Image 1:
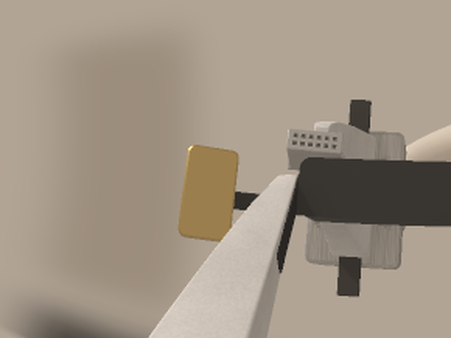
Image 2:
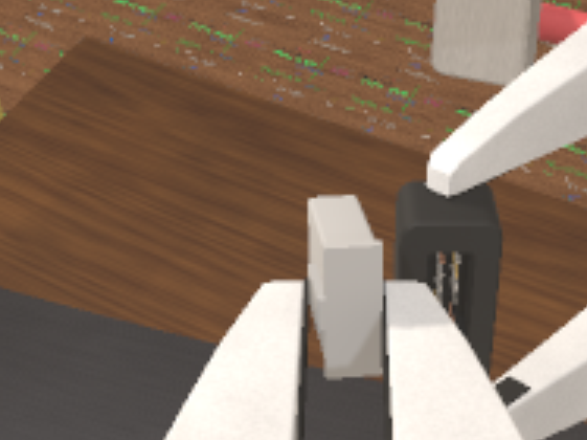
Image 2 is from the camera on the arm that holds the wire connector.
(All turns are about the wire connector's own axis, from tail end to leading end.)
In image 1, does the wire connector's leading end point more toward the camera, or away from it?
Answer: Toward
